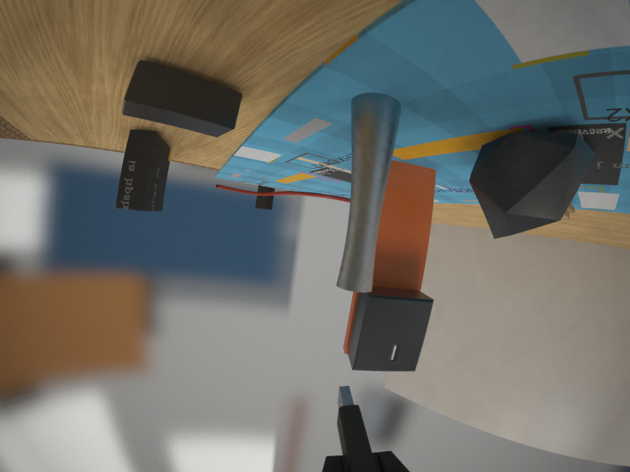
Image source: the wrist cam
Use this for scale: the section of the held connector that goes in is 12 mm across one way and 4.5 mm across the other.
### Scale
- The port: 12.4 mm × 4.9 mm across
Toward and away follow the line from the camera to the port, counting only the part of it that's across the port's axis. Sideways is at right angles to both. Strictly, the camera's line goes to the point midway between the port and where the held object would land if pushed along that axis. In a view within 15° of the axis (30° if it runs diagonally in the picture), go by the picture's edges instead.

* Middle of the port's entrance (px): (395, 353)
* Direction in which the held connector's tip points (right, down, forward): [-0.07, -0.23, 0.97]
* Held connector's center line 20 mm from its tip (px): (350, 429)
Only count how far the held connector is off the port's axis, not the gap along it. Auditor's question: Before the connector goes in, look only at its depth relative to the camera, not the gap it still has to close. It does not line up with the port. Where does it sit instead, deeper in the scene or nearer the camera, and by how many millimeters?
Nearer the camera, 14.9 mm
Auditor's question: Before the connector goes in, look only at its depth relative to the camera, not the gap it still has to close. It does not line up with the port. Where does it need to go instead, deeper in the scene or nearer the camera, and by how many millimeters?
Deeper in the scene, 14.9 mm
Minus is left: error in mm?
-32.5 mm
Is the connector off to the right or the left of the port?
It's off to the left.
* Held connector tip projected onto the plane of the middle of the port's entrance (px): (335, 355)
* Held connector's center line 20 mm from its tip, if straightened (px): (348, 423)
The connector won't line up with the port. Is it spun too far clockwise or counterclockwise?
It's spun 8° too far counterclockwise.
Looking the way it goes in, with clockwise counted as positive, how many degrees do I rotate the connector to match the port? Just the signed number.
+8
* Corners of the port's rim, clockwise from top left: (394, 344), (401, 344), (396, 362), (389, 362)
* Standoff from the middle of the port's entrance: 37.8 mm
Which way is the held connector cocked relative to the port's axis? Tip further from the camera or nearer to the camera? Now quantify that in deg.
Nearer, 12°
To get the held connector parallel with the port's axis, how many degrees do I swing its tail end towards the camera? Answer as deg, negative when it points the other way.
12
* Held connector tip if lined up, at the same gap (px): (418, 388)
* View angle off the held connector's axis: 50°
